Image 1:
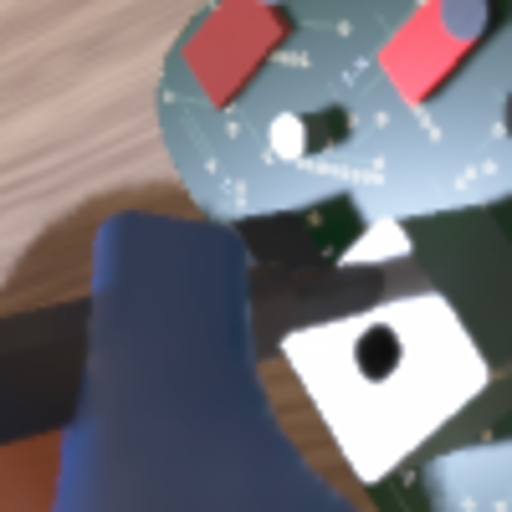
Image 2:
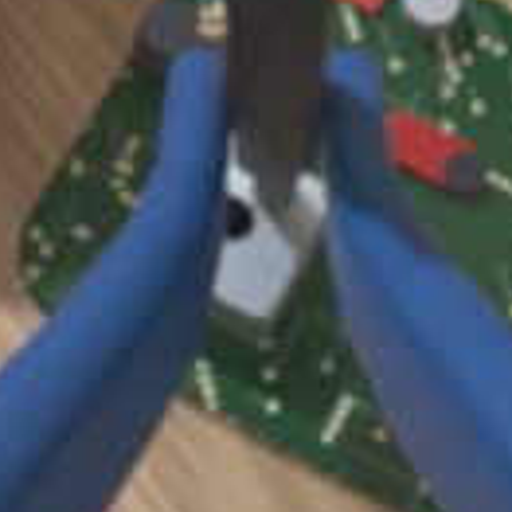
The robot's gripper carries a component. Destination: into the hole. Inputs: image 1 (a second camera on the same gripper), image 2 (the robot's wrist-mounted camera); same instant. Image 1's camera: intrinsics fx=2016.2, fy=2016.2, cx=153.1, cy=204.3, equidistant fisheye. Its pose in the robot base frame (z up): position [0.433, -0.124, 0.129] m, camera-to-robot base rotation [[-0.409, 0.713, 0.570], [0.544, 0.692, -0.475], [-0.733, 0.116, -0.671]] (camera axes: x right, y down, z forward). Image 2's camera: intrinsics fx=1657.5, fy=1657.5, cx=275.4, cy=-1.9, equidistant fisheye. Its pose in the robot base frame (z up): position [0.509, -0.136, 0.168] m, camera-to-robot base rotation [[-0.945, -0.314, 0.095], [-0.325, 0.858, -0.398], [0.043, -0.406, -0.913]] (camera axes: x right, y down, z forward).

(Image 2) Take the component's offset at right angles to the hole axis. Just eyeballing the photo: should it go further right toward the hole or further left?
It should go further left.

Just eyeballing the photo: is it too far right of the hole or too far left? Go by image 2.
It's too far right.

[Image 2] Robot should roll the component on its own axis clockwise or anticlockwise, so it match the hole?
clockwise

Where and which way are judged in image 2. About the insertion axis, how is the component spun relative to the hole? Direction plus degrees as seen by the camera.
CCW 29°

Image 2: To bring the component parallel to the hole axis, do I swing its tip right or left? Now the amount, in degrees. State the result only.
3 degrees left

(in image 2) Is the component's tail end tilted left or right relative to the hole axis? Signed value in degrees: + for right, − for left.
-3

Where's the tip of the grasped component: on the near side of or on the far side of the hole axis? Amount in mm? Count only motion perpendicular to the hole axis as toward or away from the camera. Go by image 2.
2.9 mm to the far side

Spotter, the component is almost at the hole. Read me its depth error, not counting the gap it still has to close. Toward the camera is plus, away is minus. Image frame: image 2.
-2.9 mm
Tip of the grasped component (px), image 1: (367, 286)
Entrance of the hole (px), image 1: (377, 352)
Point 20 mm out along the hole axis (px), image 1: (190, 400)
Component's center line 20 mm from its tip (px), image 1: (174, 336)
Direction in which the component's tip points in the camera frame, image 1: [0.75, -0.15, 0.65]
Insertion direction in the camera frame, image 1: [0.73, -0.12, 0.67]
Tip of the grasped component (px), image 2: (275, 191)
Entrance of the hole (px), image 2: (228, 216)
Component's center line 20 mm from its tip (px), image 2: (275, 119)
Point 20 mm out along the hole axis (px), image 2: (231, 149)
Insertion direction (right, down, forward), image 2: [-0.04, 0.41, 0.91]
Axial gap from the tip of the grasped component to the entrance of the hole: 0.2 mm
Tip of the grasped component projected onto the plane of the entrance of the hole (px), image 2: (275, 192)
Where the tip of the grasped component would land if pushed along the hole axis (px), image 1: (369, 285)
